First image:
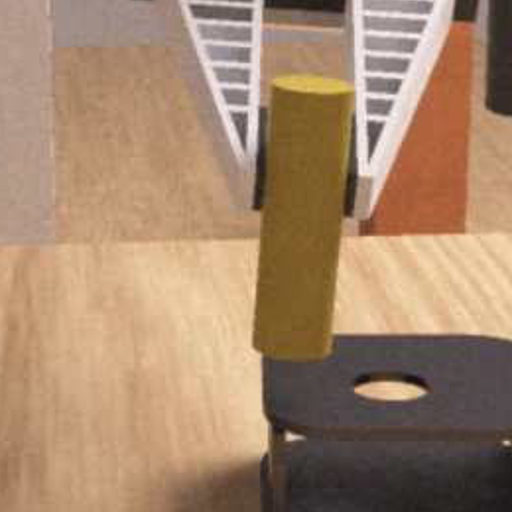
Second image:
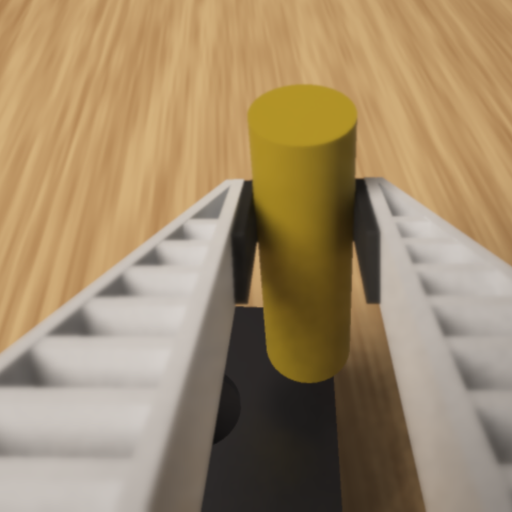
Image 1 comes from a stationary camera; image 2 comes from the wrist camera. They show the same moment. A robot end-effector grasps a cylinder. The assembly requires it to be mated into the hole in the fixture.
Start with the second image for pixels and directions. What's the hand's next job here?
Tilt the cylinder's top 4° right, pivoting on its tip. Shift the cylinder 22.6 mm left and 6.4 mm closer to the camera. Then guide it straight in.
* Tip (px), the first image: x=291, y=347
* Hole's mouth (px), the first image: x=390, y=385
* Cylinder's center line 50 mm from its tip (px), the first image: x=310, y=122
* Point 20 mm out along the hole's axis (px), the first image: x=392, y=299
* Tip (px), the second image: x=307, y=344
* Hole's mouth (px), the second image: x=198, y=405
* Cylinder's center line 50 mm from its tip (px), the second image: x=302, y=153
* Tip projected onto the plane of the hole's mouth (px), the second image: x=305, y=377
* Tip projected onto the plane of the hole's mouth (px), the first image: x=290, y=396
